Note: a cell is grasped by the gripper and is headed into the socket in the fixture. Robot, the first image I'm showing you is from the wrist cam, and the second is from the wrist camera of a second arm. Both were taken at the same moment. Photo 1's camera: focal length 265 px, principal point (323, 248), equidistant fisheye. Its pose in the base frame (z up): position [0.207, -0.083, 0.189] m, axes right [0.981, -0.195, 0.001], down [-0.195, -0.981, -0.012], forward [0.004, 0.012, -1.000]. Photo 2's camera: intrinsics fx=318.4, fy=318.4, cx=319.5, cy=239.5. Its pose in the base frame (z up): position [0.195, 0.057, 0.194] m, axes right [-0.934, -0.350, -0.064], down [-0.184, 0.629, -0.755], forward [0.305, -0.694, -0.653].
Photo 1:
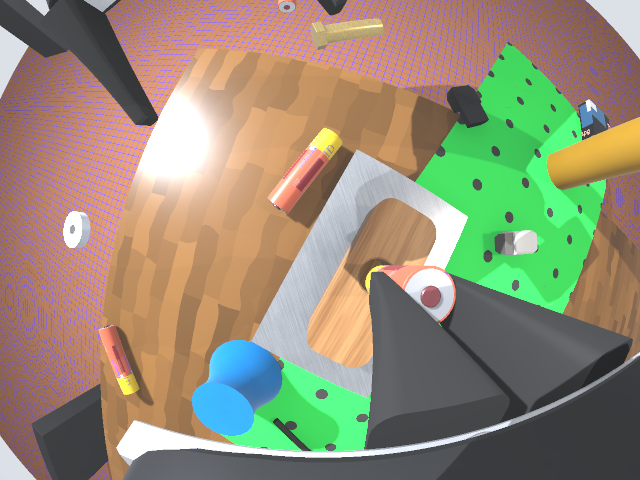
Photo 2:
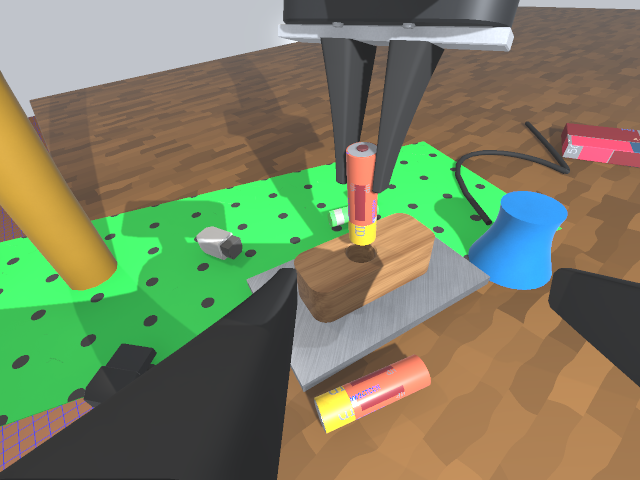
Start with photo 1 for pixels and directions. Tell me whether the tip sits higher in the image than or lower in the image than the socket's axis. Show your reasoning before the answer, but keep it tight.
Tip at (382, 282), socket at (377, 276)
Gap along the axis ≈ 12.3 mm
Pushed straight in, it lands at (377, 280)
Its miss has a component of 3.4 px down in the image
Scale that way ≈ 1.72 px/mm
Offset = 3.4 / 1.72 = 2.0 mm
=> lower
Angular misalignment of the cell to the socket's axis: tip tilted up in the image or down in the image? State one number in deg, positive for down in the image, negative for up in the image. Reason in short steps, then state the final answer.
Tip at (382, 282)
50 mm back along its center line: (413, 291)
If it were straight, that would be at (413, 298)
The difference has a component of 7.1 px up in the image
At about 2.83 px/mm, that's 7.1 / 2.83 = 2.5 mm
Its rear end leans asin(2.5 / 50) = 3° that way, so its tip points down in the image
=> +3
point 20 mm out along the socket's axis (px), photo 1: (385, 280)
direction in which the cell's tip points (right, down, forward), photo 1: [0.00, 0.06, 1.00]
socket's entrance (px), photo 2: (360, 251)
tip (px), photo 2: (362, 236)
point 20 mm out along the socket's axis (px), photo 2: (361, 229)
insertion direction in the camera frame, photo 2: [0.06, 0.76, 0.65]
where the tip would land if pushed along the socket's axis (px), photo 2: (362, 249)
